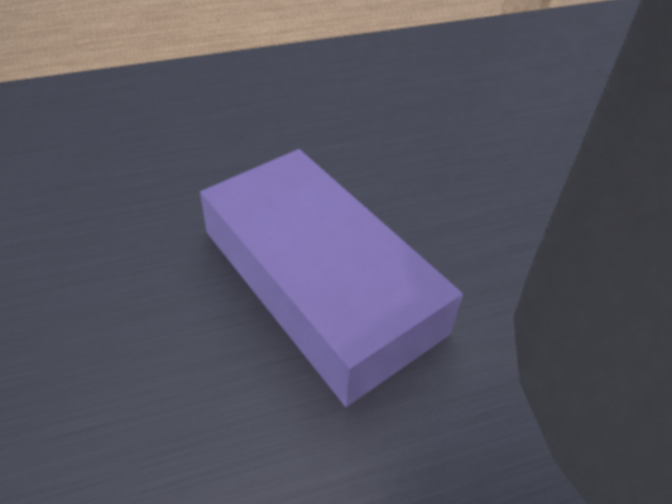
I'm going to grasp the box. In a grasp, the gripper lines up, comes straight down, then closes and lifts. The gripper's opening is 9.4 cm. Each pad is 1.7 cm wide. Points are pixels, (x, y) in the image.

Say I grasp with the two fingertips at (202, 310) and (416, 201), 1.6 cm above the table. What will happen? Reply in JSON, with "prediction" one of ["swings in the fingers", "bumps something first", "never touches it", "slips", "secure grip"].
{"prediction": "secure grip"}
